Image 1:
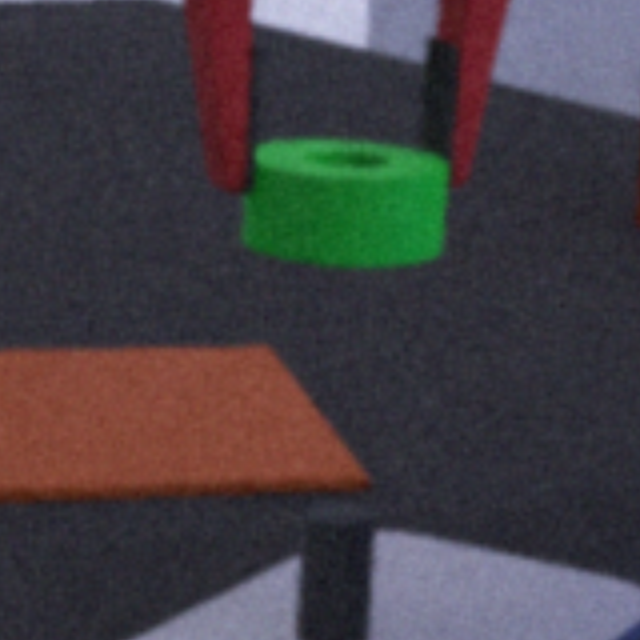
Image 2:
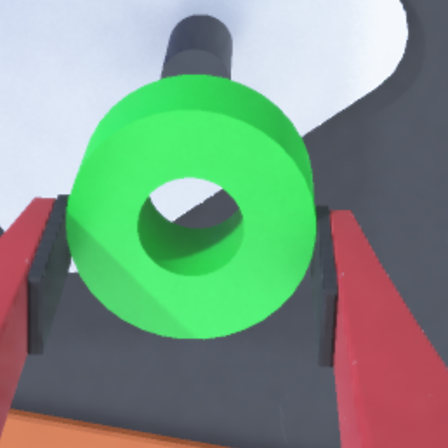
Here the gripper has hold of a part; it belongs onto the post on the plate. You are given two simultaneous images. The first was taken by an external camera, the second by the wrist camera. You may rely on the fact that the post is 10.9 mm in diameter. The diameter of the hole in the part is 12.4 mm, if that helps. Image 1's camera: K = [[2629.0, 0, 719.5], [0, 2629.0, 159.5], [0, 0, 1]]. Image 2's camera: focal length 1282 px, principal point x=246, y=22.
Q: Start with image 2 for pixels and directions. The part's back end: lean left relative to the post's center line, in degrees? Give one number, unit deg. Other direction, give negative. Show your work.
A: Leading end at x=196, y=183
10 mm back along its center line: x=192, y=217
If it were straight, that would be at x=192, y=217
The difference has a component of 0.5 px left
At about 8.55 px/mm, that's 0.5 / 8.55 = 0.1 mm
Its back end leans asin(0.1 / 10) = 1° that way, so its leading end points right
Final answer: 1

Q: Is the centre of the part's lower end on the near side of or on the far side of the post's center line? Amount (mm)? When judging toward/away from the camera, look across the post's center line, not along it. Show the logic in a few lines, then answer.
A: Image 2: leading end at x=196, y=183, post at x=195, y=83
Image 1: leading end at x=342, y=245, post at x=339, y=511
Let g be the gap along the axis, d the offset away from image 2's camera, and s the offset to the right in image 2
s ≈ 2.2 mm
In image 2 it looks 12.3 mm out along the axis: 0.33 g + 0.94 d - 0.02 s = 12.3
In image 1 it looks 38.3 mm out along the axis: 0.95 g + 0.3 d - 0.09 s = 38.3
Solving: g = 40.9 mm, d = -1.2 mm
Final answer: 1.2 mm to the near side

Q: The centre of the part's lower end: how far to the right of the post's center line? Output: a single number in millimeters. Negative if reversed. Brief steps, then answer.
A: Leading end at x=196, y=183, post at x=195, y=83
Gap along the axis ≈ 41.0 mm
Pushed straight on, it lands at x=209, y=77
Its miss has a component of 13.9 px right
Scale that way ≈ 6.44 px/mm
Offset = 13.9 / 6.44 = 2.2 mm
Final answer: 2.2
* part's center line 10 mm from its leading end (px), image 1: x=346, y=177
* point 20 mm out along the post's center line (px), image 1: x=346, y=382
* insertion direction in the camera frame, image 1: [-0.08, 0.98, 0.18]
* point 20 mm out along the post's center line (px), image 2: x=187, y=129
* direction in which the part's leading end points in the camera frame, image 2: [0.02, -0.28, 0.96]
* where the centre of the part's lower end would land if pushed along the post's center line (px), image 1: x=327, y=515

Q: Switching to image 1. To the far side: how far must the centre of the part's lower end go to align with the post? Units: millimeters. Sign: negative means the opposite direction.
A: 1.8

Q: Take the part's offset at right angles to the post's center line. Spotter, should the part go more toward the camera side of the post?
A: No
